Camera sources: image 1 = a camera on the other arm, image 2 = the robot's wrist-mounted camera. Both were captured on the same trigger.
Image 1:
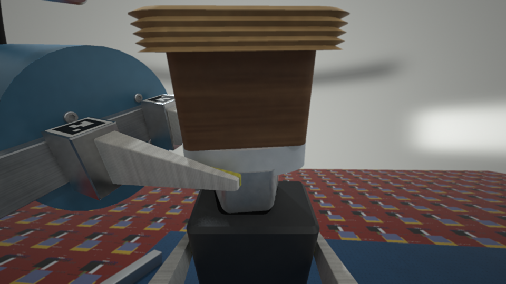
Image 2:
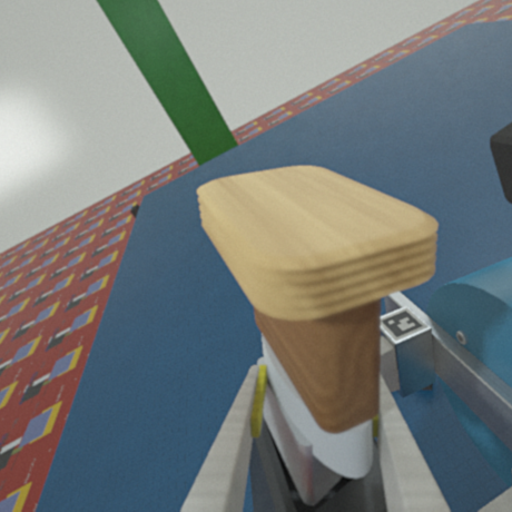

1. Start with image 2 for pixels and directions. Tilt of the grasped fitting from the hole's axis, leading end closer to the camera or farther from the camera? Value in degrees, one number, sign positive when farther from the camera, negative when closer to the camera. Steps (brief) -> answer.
Leading end at [313, 442]
50 mm back along its center line: [303, 284]
If it were straight, that would be at [310, 281]
The difference has a component of 2.5 px closer to the camera
At about 2.08 px/mm, that's 2.5 / 2.08 = 1.2 mm
Its back end leans asin(1.2 / 50) = 1° that way, so its leading end points farther from the camera
=> 1
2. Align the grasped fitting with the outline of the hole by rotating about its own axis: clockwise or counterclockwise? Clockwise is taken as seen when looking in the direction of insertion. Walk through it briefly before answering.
Across its leading end, its midline runs from [283, 456] to [342, 429]
Matched to the hole, that would run from [282, 453] to [343, 431]
So it's rolled about 5° counterclockwise
=> clockwise
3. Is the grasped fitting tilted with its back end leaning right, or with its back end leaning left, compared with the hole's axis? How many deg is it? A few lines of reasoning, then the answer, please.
Leading end at [313, 442]
50 mm back along its center line: [303, 284]
If it were straight, that would be at [310, 281]
The difference has a component of 6.7 px left
At about 4.24 px/mm, that's 6.7 / 4.24 = 1.6 mm
Its back end leans asin(1.6 / 50) = 2° that way, so its leading end points right
=> left, 2 degrees
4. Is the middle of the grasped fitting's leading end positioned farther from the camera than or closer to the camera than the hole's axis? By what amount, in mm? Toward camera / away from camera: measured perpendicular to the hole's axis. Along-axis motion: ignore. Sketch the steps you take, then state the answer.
Image 2: leading end at [313, 442], hole at [313, 447]
Image 1: leading end at [247, 197], hole at [245, 197]
Let g be the gap along the axis, d the offset away from image 2's camera, and s the offset to the right in image 2
s ≈ 0.0 mm
In image 2 it looks 1.3 mm out along the axis: 0.65 g + 0.76 d = 1.3
In image 1 it looks 0.2 mm out along the axis: 0.73 g - 0.27 d - 0.63 s = 0.2
Solving: g = 0.7 mm, d = 1.1 mm
=> farther, 1.1 mm
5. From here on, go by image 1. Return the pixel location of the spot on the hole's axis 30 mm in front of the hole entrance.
[243, 141]
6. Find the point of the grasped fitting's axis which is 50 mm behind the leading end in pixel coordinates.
[243, 87]
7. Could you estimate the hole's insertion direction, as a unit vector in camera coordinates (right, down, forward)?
[0.00, 0.89, 0.46]
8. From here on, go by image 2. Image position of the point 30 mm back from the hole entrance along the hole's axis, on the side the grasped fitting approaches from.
[311, 356]
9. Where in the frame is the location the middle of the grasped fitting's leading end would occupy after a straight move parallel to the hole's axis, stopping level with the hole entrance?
[313, 443]
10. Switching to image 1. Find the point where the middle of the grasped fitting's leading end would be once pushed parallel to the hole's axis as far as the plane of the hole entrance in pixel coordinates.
[247, 198]
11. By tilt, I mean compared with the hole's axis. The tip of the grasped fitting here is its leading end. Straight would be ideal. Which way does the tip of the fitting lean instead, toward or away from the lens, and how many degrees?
Toward the lens, 2°
